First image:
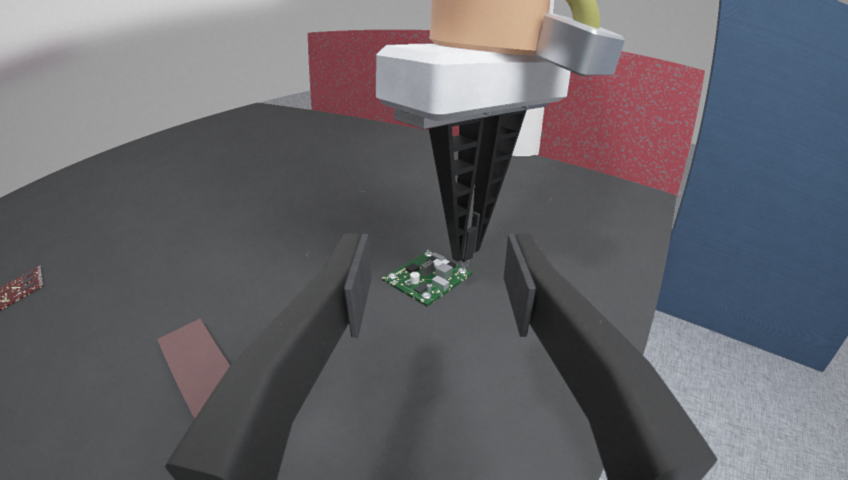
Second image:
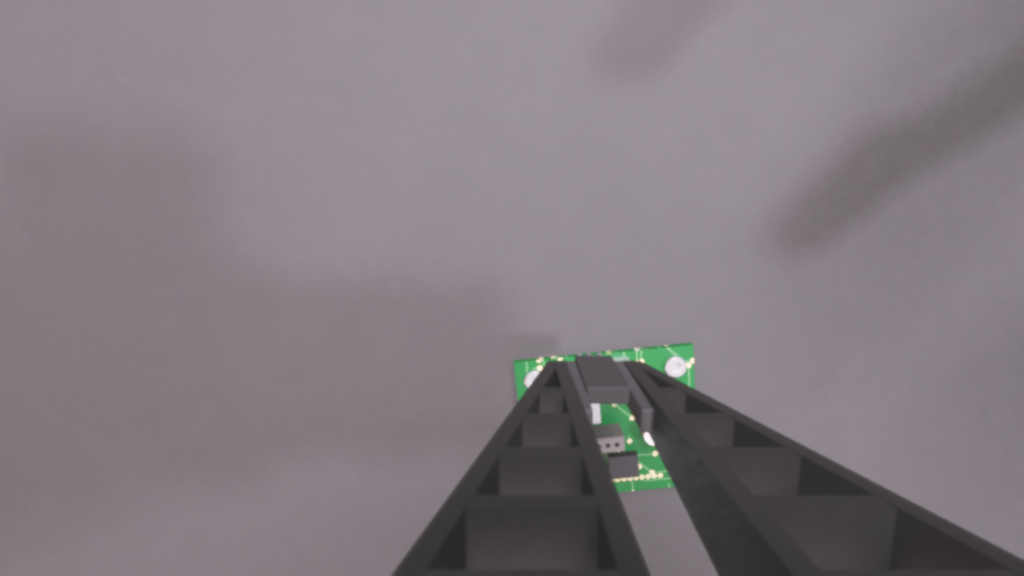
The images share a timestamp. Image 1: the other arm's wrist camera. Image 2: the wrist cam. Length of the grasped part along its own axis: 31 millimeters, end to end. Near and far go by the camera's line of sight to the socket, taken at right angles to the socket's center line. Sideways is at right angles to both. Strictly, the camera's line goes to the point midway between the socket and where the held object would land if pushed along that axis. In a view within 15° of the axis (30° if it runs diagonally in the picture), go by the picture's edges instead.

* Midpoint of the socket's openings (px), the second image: (607, 445)
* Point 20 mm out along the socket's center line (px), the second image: (622, 486)
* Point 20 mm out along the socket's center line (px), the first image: (428, 239)
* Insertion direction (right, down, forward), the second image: [0.00, -0.21, 0.98]
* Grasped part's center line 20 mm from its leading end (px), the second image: (600, 378)

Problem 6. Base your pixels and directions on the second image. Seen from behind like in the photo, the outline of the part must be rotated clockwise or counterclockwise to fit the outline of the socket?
counterclockwise

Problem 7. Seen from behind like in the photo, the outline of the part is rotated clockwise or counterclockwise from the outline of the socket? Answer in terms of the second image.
clockwise
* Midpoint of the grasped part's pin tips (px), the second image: (588, 353)
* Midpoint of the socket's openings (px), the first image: (427, 263)
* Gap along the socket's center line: 7.7 mm
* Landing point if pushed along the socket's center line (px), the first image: (464, 277)
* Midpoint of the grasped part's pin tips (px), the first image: (465, 268)

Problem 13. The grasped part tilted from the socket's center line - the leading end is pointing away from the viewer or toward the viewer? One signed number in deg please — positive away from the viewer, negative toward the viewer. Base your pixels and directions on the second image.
4

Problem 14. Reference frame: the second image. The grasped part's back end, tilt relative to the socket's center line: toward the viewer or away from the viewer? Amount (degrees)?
4° toward
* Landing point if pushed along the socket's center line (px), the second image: (584, 344)
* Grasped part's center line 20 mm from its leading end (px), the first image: (468, 243)

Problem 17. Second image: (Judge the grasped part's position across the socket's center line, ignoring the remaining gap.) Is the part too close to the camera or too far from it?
Too close

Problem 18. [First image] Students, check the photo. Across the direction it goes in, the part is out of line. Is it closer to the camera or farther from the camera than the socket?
Closer
